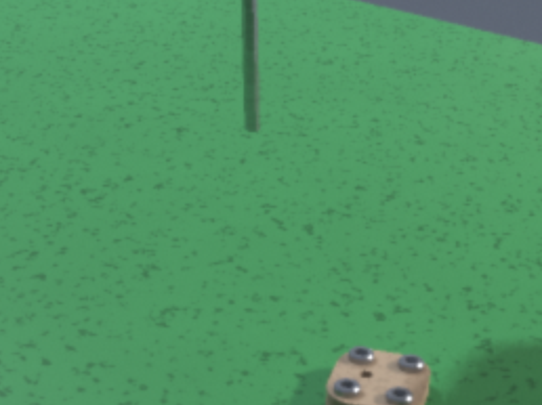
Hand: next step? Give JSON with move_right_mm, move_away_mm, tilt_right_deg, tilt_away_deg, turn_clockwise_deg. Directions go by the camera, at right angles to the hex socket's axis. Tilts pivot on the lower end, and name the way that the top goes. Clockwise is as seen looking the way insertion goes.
{"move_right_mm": 29.9, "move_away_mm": -4.8, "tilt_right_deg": 2, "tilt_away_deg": 3, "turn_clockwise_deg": 17}

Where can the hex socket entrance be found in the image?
[366, 374]

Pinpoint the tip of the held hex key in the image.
[252, 130]

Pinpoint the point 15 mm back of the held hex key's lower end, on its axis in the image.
[250, 64]

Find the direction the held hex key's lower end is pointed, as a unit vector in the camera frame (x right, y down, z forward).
[0.00, 0.80, 0.60]

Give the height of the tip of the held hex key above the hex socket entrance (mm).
60.7

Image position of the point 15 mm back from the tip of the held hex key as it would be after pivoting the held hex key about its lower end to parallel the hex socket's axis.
[253, 63]

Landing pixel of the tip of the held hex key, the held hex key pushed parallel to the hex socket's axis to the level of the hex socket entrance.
[249, 359]

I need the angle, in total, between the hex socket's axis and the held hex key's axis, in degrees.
3
